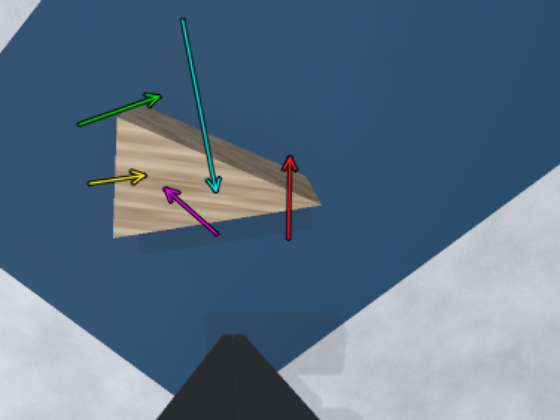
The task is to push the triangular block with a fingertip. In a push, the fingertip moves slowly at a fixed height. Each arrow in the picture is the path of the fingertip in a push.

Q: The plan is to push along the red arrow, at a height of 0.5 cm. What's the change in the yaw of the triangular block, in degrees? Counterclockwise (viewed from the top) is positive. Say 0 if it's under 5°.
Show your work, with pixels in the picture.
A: The push goes from (288, 238) to (289, 157).
In the picture, it goes mostly up.
The center of mass is at (188, 174). Projected to the push's height, it's at (190, 165).
The push's line passes right of the center of mass.
Pushing up, right of the center of mass, turns it counterclockwise.
Answer: 29
